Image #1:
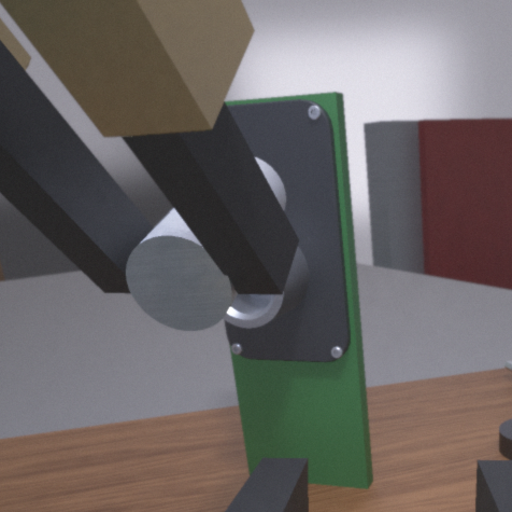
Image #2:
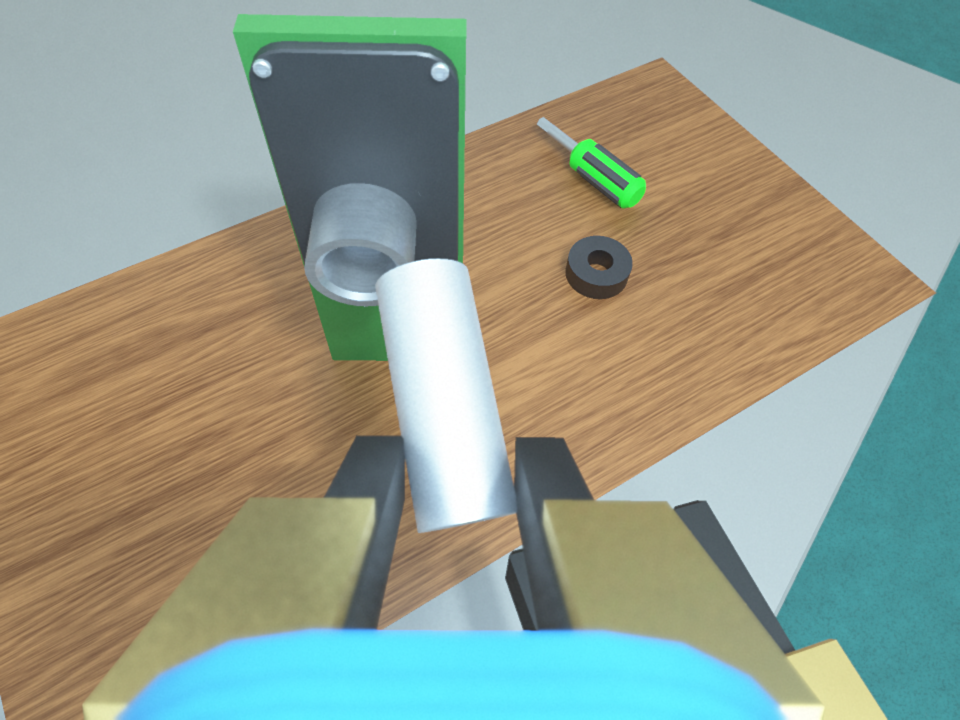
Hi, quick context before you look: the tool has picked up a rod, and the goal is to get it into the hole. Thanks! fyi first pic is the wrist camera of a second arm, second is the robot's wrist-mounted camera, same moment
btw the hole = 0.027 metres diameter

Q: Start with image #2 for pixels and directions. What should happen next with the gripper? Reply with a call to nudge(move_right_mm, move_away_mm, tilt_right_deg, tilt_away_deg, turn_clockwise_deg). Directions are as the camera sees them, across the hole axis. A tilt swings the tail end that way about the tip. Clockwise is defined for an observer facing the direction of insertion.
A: nudge(-19.7, 39.8, -14, -14, 0)
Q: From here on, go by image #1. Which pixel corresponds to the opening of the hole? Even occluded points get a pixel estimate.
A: (241, 283)
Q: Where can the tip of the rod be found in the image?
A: (247, 194)
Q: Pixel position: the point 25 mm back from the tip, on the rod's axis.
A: (226, 221)
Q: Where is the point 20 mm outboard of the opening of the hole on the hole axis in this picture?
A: (215, 293)
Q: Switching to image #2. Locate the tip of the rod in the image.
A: (422, 279)
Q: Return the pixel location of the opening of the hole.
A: (359, 274)
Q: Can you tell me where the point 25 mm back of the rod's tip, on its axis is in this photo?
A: (438, 362)
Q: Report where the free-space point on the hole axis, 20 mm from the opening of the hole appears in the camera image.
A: (354, 321)
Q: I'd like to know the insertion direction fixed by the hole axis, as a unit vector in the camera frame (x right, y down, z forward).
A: [0.00, -0.86, 0.52]
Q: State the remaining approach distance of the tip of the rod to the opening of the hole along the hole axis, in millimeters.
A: 30.3 mm
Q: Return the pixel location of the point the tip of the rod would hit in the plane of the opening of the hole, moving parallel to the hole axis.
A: (426, 201)
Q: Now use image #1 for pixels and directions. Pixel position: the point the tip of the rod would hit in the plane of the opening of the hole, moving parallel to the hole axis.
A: (286, 188)
